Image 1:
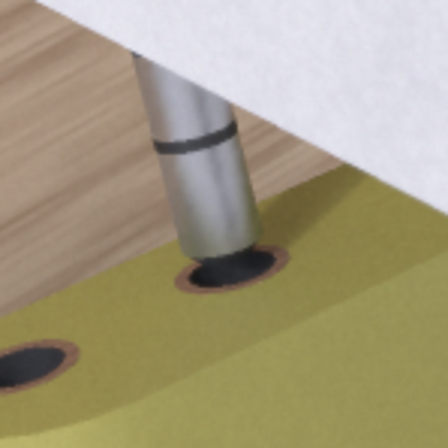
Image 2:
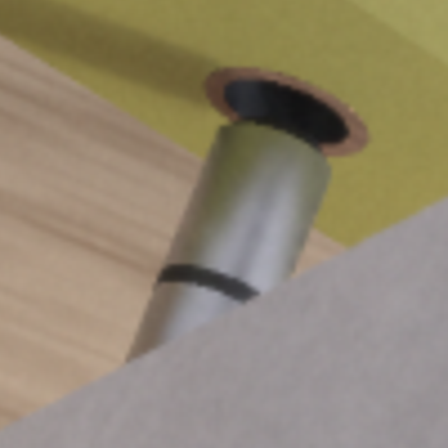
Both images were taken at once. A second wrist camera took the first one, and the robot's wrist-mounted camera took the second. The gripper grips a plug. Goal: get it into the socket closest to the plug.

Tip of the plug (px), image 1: (225, 252)
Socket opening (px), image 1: (232, 269)
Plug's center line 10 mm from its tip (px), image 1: (193, 126)
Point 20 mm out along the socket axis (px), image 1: (166, 15)
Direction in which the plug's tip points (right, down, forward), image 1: [0.25, 0.96, 0.13]
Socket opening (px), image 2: (286, 111)
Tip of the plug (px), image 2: (280, 138)
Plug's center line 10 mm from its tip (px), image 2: (211, 312)
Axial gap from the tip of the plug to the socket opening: 1 mm
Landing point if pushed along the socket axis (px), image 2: (289, 114)
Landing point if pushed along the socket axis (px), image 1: (229, 270)
